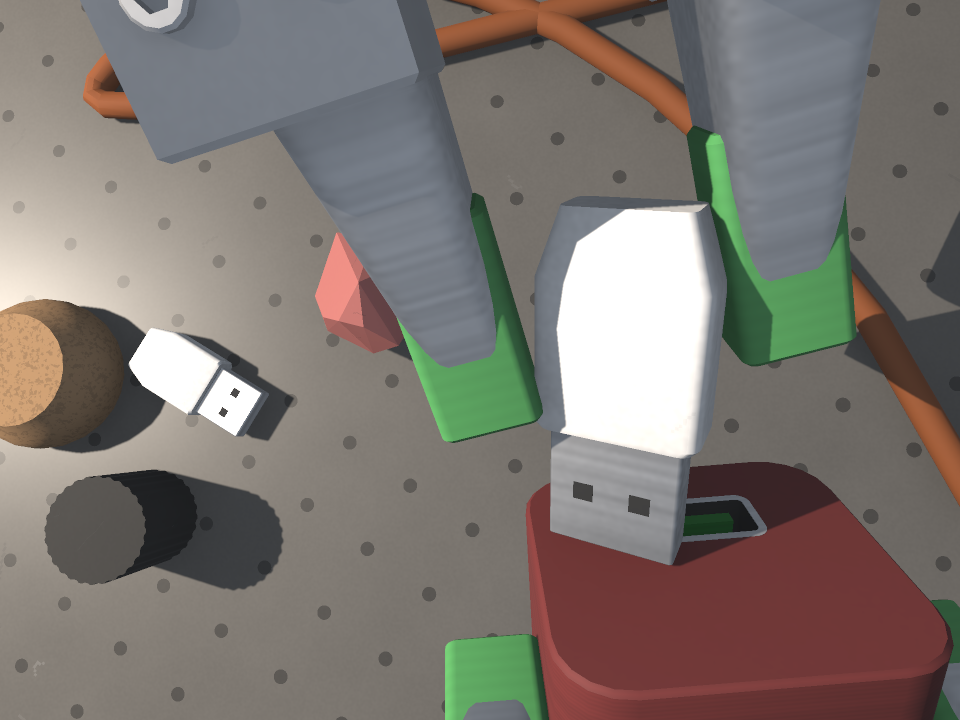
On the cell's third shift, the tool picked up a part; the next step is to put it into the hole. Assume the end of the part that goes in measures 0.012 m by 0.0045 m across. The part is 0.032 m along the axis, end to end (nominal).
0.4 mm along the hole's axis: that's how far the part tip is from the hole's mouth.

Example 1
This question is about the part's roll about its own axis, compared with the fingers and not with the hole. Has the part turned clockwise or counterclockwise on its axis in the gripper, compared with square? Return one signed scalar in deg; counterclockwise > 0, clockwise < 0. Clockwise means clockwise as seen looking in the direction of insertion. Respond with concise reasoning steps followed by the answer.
Across its tip, its midline runs from x=557, y=520 to x=677, y=553
Square in the fingers, that would run from x=553, y=536 to x=677, y=535
So it's rolled about 26° clockwise
Answer: -26
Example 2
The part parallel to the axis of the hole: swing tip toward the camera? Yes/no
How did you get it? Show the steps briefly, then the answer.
If it were straight, the part would be seen about 52° from end-on
It's seen about 53° from end-on
Its rear end leans 53 - 52 = 1° away from the camera, so its tip points toward the camera
Answer: No
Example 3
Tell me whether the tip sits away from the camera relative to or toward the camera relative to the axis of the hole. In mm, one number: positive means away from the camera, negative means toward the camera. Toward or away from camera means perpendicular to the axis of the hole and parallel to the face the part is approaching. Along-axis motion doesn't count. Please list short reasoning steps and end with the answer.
Tip at x=615, y=536, hole at x=687, y=519
Gap along the axis ≈ 0.4 mm
Pushed straight in, it lands at x=615, y=539
Its miss has a component of 26.8 px toward the camera
Scale that way ≈ 6.32 px/mm
Offset = 26.8 / 6.32 = 4.2 mm
Answer: -4.2
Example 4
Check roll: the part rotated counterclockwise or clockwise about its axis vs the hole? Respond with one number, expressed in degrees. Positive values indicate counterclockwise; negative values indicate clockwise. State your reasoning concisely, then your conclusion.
Across its tip, its midline runs from x=557, y=520 to x=677, y=553
Matched to the hole, that would run from x=553, y=539 to x=676, y=533
So it's rolled about 30° clockwise
Answer: -30
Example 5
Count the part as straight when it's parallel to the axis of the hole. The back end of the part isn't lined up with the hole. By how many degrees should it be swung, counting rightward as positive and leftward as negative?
-2°
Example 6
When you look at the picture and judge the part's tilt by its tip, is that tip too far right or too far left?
The tip is too far left.
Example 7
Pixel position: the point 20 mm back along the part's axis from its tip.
x=625, y=344
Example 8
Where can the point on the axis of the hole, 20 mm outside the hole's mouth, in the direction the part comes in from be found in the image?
x=698, y=334
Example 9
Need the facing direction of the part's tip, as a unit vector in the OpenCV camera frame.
[0.03, 0.92, 0.38]
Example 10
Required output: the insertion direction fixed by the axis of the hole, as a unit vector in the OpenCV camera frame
[0.07, 0.91, 0.40]
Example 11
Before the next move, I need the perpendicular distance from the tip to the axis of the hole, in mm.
8.0
